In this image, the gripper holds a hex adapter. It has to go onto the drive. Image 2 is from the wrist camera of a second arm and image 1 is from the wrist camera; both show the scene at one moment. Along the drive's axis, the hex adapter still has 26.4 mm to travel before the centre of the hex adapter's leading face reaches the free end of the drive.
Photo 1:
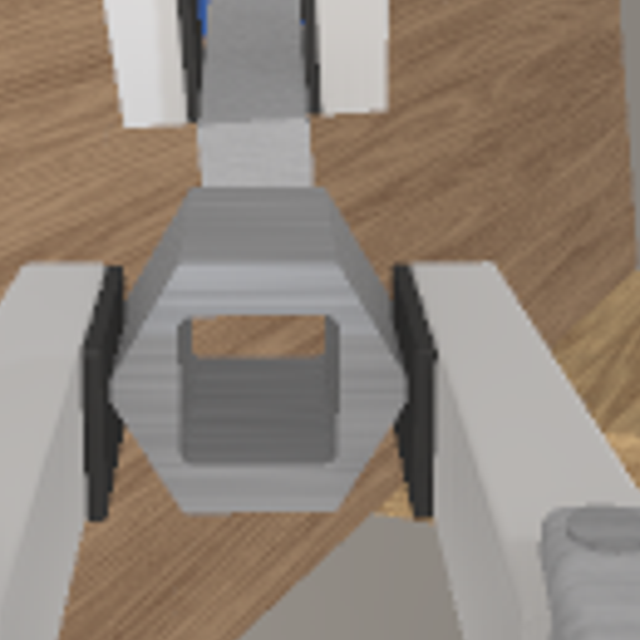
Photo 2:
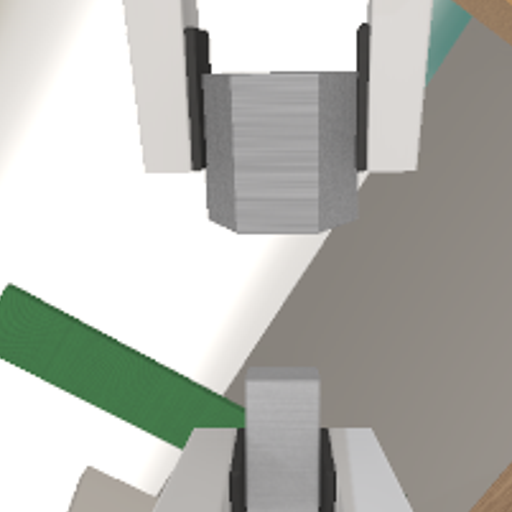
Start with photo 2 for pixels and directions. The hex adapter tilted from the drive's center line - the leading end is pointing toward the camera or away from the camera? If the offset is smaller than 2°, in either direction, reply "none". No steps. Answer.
away
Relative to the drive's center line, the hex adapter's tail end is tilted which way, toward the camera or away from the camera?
toward
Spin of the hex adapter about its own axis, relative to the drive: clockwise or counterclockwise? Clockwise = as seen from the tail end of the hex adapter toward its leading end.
clockwise
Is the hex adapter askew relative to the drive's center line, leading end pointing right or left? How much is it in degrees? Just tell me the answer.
right, 1°
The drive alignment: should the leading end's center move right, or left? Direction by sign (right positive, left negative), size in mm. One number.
0
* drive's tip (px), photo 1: (256, 172)
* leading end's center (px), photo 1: (258, 294)
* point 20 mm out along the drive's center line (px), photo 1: (256, 260)
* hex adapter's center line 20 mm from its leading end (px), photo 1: (258, 375)
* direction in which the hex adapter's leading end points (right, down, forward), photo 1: [0.01, -0.24, 0.97]
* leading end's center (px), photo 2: (282, 220)
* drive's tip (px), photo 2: (282, 373)
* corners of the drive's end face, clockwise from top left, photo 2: (248, 366), (317, 366), (320, 381), (244, 381)
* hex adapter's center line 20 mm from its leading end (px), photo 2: (280, 94)
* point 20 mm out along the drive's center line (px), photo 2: (282, 258)
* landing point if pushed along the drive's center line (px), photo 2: (282, 373)
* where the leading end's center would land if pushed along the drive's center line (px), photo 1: (257, 173)
